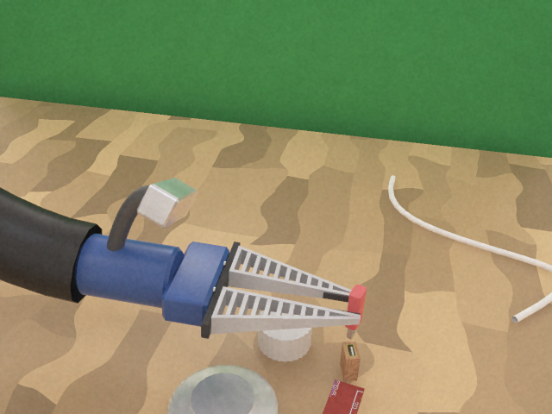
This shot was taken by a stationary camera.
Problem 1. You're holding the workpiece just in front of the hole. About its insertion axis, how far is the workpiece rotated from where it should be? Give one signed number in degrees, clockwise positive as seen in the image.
+33.8°
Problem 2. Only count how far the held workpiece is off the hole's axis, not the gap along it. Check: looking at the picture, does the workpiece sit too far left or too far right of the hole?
Too far left
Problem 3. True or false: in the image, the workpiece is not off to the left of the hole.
False
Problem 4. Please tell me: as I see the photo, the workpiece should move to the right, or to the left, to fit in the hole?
To the right
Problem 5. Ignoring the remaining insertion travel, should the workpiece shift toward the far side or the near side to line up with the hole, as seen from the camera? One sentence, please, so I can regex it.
It should shift toward the near side.
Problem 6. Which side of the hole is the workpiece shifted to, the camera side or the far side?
The far side, 2.1 mm.
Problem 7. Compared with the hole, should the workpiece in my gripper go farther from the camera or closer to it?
It should go closer to the camera.
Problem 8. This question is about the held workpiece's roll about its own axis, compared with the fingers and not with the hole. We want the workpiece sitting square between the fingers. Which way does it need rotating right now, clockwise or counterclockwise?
It needs rotating counterclockwise, by 20.1°.
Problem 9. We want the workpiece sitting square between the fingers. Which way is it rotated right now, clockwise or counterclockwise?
Right now it's rotated clockwise, by 20.1°.
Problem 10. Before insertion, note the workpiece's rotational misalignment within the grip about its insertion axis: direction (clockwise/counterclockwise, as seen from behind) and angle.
Clockwise, 20.1°
